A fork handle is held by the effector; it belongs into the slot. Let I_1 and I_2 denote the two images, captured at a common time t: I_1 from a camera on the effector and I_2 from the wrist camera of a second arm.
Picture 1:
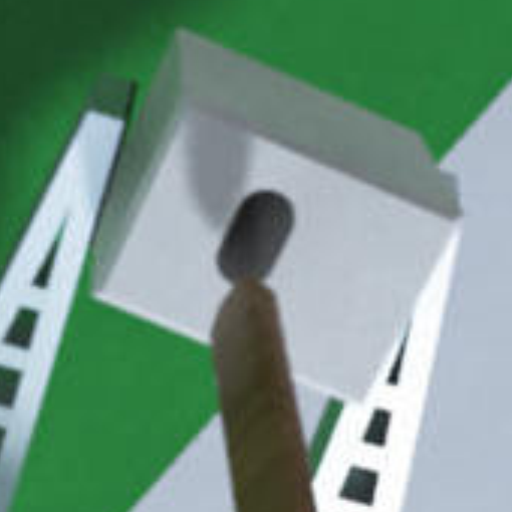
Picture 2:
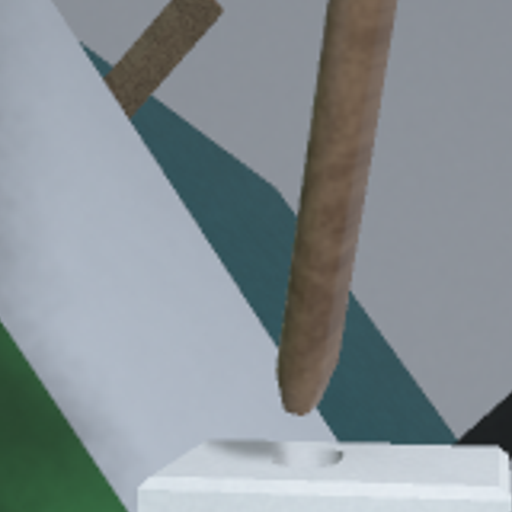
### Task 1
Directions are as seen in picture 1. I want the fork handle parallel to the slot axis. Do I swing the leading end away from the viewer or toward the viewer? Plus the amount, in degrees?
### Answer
away, 18 degrees

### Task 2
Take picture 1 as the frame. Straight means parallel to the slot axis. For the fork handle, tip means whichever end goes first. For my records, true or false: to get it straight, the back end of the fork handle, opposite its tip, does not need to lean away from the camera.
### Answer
True

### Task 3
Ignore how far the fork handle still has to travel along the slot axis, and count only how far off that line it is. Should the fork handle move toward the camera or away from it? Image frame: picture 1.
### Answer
toward

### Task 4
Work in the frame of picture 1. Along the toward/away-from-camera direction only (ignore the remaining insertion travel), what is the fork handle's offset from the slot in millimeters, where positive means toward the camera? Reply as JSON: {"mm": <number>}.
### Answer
{"mm": -4}

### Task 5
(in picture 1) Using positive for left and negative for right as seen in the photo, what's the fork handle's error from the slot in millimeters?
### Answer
+3 mm

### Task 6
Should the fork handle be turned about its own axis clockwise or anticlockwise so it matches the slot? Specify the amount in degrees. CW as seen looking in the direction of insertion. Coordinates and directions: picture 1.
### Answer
anticlockwise, 7 degrees

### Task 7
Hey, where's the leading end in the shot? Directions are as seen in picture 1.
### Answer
(239, 295)

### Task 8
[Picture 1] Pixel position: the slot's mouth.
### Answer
(255, 238)

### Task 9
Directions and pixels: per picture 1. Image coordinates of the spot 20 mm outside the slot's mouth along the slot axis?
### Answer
(267, 298)

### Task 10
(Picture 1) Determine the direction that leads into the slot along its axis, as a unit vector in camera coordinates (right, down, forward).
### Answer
[0.00, -0.35, 0.94]

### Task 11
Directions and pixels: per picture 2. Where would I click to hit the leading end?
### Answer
(301, 404)

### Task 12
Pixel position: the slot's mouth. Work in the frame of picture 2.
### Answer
(309, 457)

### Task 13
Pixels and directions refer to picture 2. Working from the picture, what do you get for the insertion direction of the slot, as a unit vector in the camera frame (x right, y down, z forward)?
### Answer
[0.00, 0.98, 0.21]

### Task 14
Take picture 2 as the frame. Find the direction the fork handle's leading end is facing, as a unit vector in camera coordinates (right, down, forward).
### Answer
[-0.15, 0.87, 0.46]

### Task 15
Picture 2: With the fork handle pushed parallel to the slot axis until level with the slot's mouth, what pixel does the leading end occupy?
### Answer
(301, 465)

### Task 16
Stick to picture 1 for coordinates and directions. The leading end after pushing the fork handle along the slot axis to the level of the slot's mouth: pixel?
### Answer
(236, 277)

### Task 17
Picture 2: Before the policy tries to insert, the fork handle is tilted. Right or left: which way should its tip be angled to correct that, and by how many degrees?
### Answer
Right, 8 degrees

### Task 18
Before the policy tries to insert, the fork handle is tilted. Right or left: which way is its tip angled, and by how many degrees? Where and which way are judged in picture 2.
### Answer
Left, 8 degrees

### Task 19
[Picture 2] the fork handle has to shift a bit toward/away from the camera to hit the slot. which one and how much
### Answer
away, 5 mm
